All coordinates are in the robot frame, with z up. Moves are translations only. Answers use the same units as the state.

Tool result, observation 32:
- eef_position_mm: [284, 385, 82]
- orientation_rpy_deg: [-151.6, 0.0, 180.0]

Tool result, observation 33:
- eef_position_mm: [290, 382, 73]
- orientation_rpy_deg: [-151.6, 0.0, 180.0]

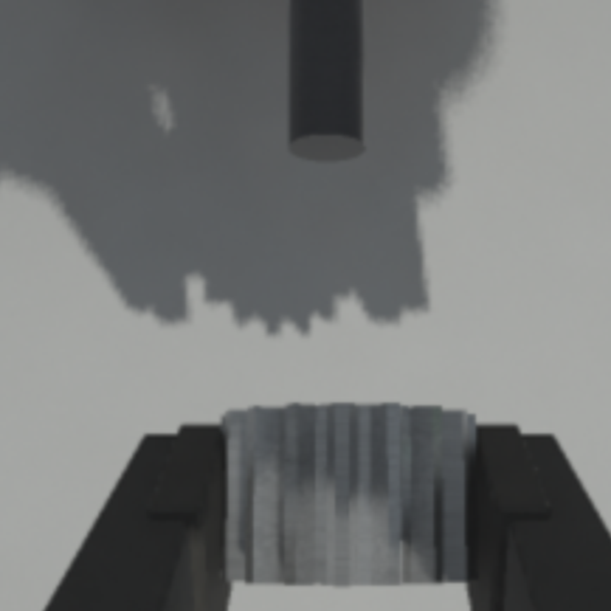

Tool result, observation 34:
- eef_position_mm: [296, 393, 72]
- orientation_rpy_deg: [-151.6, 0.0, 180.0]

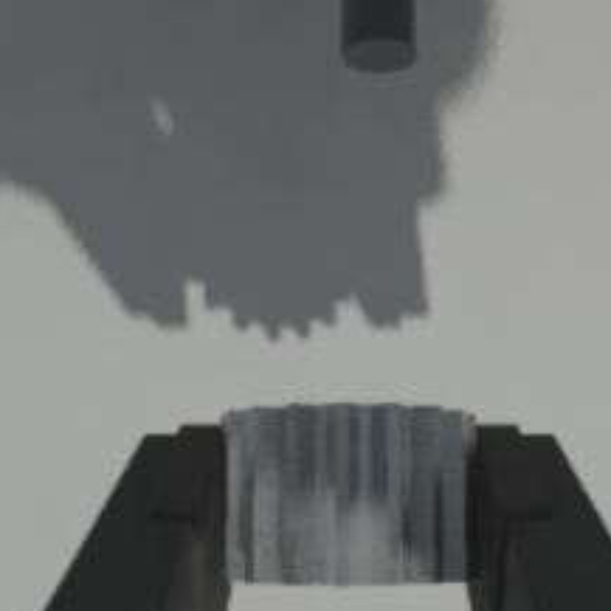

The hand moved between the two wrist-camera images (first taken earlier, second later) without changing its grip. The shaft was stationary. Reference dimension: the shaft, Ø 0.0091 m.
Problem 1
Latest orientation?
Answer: [-151.6, 0.0, 180.0]
